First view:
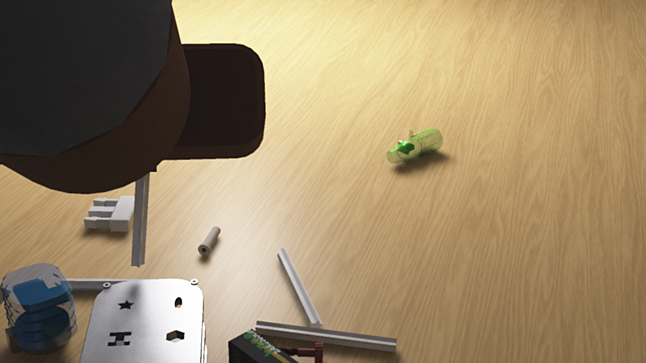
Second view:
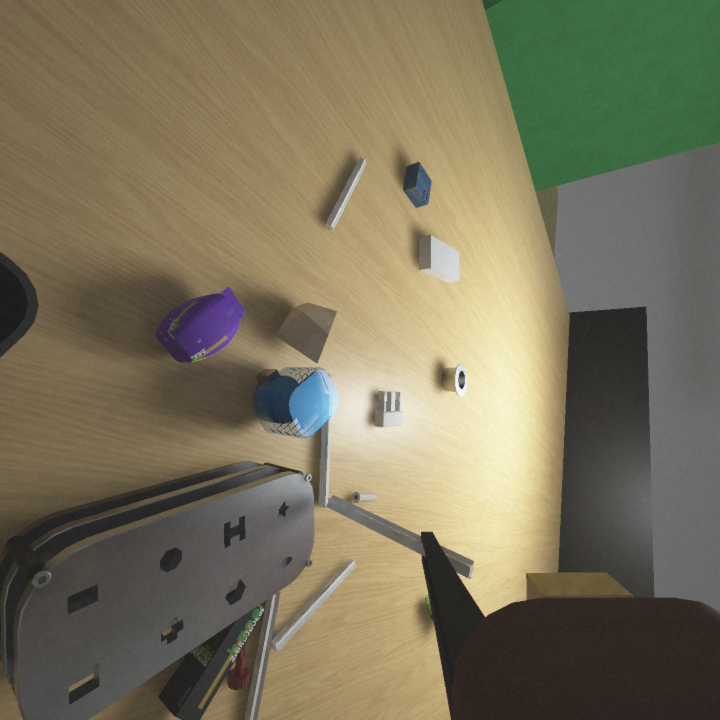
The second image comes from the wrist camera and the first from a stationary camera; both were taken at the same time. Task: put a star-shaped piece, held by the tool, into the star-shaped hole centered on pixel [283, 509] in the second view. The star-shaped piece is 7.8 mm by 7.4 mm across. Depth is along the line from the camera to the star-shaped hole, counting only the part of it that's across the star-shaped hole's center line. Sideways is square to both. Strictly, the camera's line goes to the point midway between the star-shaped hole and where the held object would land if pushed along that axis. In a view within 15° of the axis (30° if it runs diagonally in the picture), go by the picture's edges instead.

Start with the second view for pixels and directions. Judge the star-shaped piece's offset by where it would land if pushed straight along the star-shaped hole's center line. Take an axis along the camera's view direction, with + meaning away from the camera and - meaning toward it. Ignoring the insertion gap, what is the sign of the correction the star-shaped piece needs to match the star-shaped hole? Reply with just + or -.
-
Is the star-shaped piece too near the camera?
No
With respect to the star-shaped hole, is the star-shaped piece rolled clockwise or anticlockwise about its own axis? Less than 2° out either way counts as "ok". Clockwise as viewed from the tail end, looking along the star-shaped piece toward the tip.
clockwise
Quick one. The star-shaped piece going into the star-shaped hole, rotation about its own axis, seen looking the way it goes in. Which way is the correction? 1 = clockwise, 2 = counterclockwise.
2
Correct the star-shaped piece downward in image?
Yes
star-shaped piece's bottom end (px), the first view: (137, 263)
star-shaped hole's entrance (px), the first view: (125, 305)
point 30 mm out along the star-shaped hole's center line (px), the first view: (120, 258)
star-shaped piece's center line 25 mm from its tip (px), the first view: (139, 226)
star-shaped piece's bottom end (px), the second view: (330, 501)
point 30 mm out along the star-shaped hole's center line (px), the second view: (325, 525)
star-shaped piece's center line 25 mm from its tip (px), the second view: (364, 518)
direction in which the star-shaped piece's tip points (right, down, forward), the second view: [-0.79, -0.12, 0.60]
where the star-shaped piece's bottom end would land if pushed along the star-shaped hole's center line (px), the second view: (321, 499)
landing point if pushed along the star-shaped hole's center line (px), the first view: (138, 273)
